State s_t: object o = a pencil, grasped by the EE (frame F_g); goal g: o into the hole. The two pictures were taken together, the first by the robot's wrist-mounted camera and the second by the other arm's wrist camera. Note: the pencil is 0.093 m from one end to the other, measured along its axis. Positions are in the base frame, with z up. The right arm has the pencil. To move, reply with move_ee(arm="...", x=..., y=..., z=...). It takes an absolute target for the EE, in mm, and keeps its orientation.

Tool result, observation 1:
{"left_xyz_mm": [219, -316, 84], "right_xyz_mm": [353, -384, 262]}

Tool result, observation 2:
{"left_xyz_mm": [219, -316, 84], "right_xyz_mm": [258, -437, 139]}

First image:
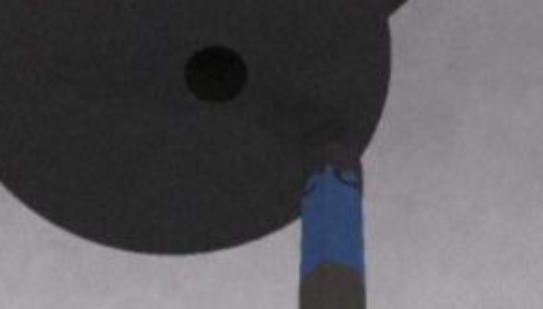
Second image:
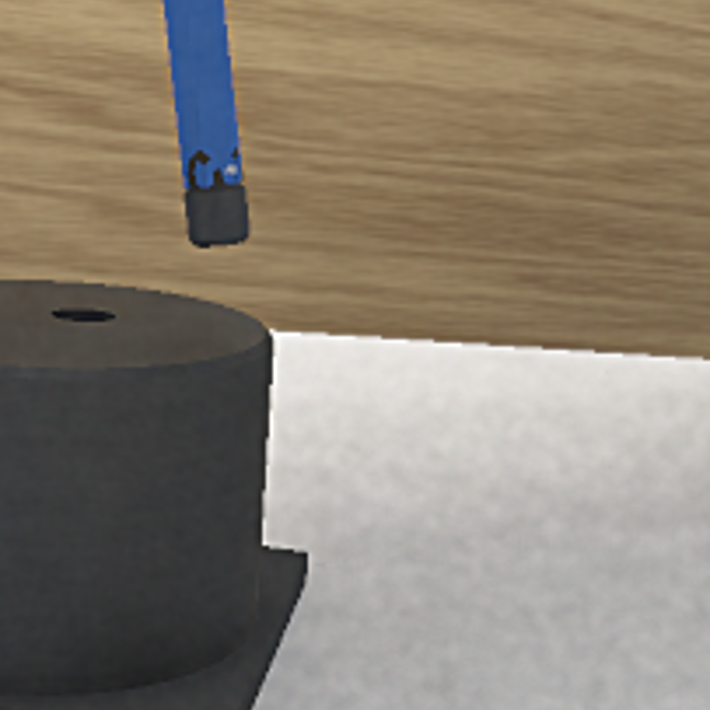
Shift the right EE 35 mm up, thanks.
move_ee(arm="right", x=258, y=-437, z=174)

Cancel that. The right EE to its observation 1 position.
move_ee(arm="right", x=353, y=-384, z=262)
